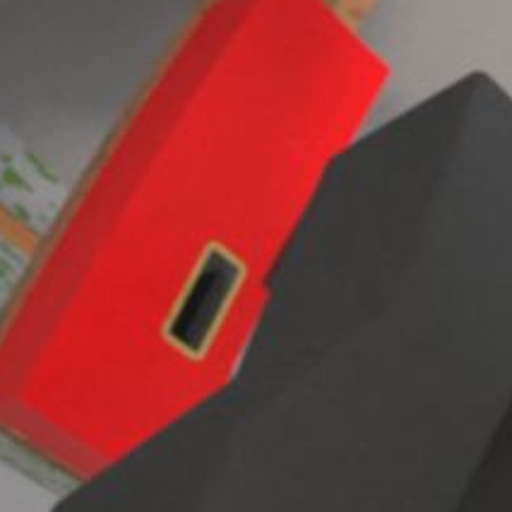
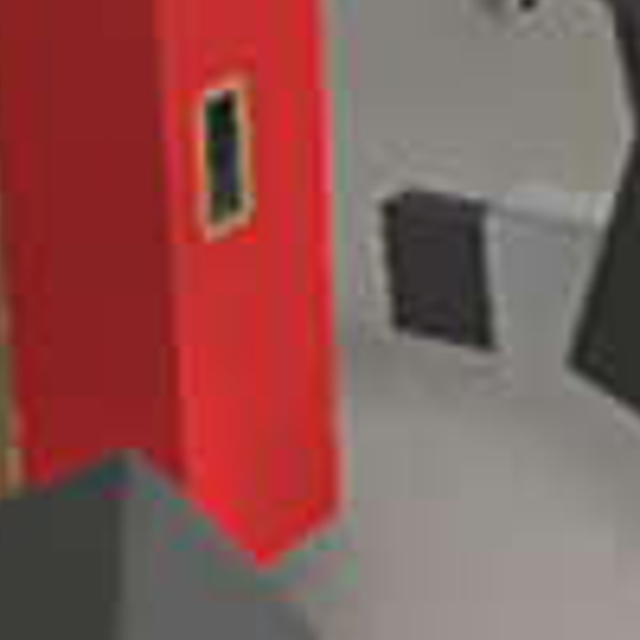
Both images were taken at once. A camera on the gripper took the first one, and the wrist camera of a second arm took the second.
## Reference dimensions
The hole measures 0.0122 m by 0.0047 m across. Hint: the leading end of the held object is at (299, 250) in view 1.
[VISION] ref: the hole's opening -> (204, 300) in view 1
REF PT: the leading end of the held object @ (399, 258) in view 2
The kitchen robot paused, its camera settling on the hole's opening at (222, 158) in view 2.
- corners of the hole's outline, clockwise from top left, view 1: (212, 247), (240, 269), (197, 354), (167, 332)
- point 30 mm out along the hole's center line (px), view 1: (341, 278)
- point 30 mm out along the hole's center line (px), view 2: (504, 244)
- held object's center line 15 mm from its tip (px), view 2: (543, 289)
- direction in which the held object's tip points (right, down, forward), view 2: [-0.80, -0.20, 0.56]
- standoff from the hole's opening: 18.8 mm
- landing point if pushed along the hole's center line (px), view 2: (227, 204)
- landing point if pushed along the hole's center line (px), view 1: (219, 266)
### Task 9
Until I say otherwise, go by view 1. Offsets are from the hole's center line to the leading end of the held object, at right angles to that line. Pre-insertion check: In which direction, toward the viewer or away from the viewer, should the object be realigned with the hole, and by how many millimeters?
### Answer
Toward the viewer, 2.9 mm
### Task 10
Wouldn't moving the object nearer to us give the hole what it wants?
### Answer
Yes
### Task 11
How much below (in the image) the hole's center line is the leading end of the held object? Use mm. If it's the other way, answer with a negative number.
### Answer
-3.7
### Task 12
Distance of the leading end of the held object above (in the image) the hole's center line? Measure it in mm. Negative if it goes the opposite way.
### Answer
+3.7
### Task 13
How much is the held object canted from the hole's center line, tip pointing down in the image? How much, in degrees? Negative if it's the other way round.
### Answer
-3.8
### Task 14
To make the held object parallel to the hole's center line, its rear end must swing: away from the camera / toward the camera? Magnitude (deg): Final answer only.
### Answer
away, 3.9°
